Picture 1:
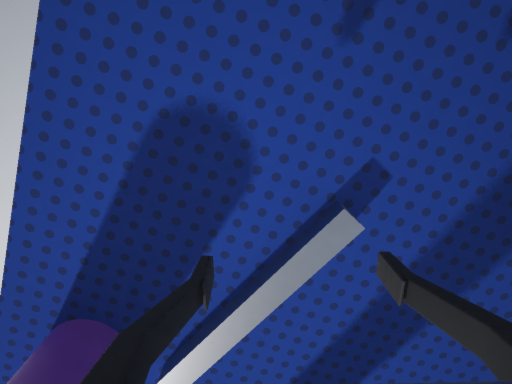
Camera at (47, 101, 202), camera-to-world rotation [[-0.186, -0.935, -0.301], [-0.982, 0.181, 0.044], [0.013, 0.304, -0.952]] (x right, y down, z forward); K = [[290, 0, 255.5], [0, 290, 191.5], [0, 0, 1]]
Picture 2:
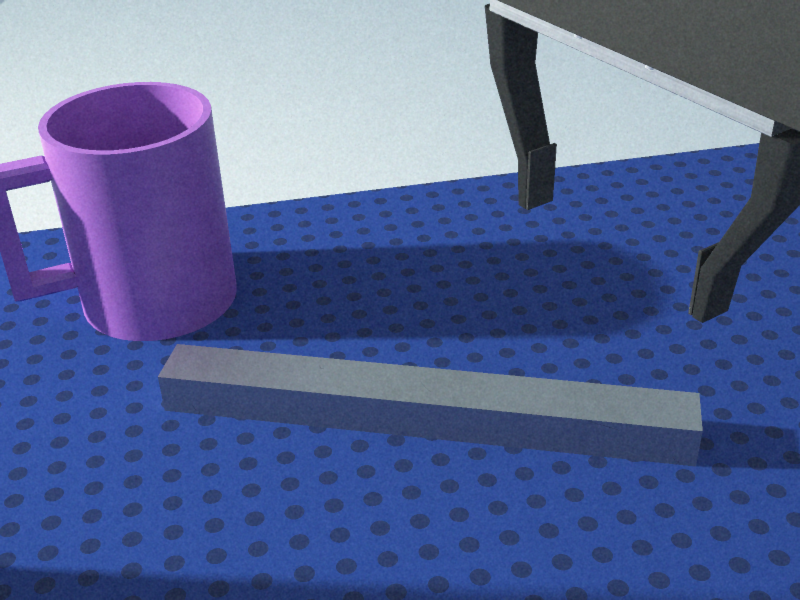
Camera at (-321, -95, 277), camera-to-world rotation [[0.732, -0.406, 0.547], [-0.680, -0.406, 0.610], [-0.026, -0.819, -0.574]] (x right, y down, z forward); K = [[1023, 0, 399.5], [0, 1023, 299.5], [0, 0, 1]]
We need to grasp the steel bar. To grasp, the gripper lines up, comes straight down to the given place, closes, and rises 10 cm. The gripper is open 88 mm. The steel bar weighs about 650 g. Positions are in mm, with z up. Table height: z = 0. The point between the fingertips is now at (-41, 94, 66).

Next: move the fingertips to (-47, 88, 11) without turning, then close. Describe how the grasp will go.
A finger hits the steel bar on the way in.

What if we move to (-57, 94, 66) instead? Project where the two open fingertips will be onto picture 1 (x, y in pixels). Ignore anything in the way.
(220, 291) and (378, 288)

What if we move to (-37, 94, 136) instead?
(181, 383) and (470, 376)

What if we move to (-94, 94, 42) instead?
(236, 314) and (367, 311)

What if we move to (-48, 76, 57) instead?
(250, 264) and (403, 261)

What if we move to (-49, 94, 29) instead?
(223, 247) and (355, 244)

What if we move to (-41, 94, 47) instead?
(217, 248) and (363, 245)

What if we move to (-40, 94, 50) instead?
(217, 251) and (366, 248)

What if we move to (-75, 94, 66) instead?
(227, 317) and (380, 314)
